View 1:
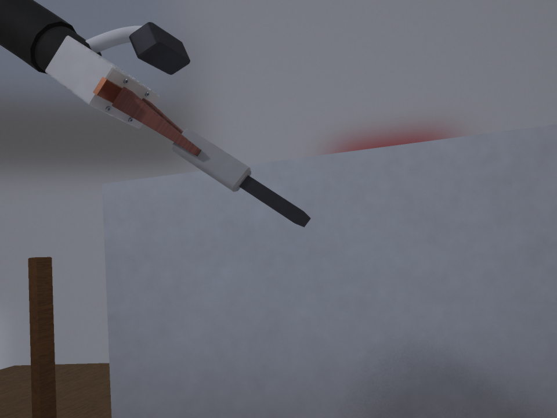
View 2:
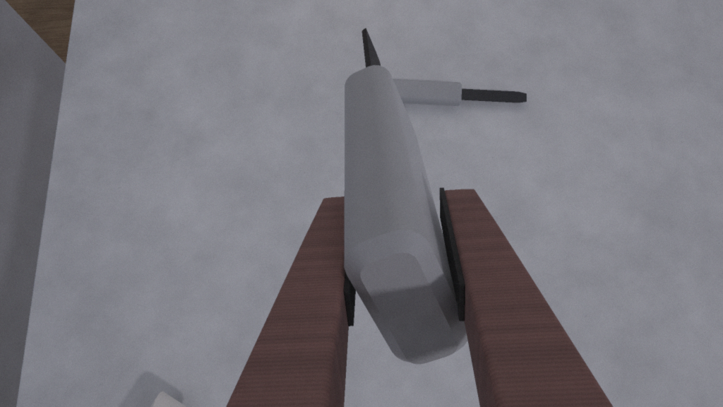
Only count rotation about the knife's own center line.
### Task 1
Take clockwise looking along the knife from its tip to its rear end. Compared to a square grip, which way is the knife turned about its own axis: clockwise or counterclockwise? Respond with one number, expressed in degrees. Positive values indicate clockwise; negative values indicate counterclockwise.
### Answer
19
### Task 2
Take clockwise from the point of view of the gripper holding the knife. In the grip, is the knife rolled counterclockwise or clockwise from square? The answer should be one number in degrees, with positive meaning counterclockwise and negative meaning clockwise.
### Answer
19
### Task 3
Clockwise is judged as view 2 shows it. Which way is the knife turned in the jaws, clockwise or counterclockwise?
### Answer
counterclockwise
